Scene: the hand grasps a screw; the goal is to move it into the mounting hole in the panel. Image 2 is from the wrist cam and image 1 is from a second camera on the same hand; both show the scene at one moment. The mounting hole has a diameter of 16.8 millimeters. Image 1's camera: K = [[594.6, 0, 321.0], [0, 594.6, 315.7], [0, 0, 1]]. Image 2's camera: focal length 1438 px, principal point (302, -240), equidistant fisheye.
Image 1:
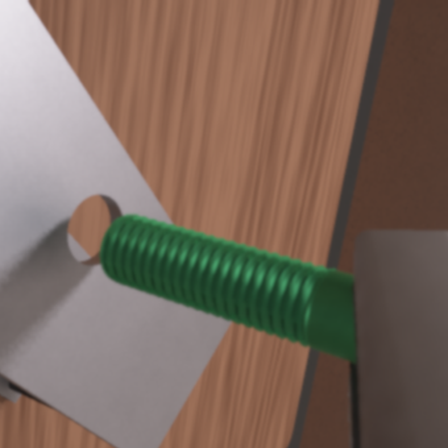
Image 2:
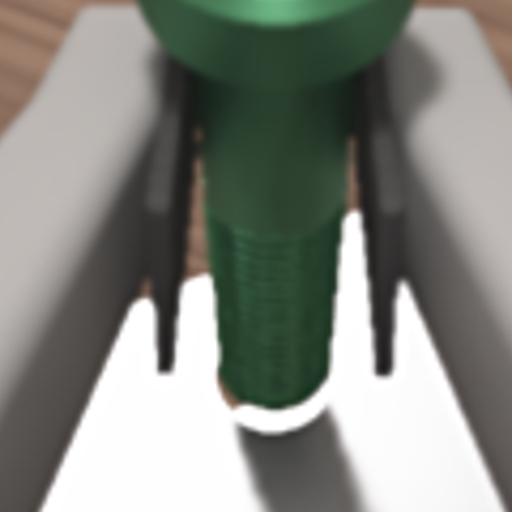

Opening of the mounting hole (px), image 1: (97, 230)
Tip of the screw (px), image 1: (124, 248)
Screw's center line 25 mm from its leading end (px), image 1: (217, 276)
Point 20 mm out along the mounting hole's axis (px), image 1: (164, 250)
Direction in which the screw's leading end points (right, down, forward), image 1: [-0.88, -0.28, 0.38]
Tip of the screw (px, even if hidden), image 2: (274, 362)
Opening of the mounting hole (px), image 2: (272, 374)
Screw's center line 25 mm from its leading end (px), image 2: (274, 280)
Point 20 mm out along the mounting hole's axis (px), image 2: (272, 315)
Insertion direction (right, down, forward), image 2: [-0.02, 0.74, 0.68]
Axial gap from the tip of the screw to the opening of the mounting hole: 11.2 mm
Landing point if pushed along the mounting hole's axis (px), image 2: (274, 393)
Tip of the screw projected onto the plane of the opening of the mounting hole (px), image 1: (87, 236)
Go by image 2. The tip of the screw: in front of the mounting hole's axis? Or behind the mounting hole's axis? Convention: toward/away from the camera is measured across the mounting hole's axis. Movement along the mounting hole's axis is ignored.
In front
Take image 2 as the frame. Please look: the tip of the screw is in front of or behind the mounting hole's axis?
In front
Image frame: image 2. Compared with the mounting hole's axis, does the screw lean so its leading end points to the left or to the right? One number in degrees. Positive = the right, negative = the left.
0
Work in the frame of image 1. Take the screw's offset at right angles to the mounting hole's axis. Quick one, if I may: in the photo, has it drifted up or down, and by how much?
Down, 2.0 mm
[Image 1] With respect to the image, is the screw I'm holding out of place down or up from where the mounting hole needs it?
down
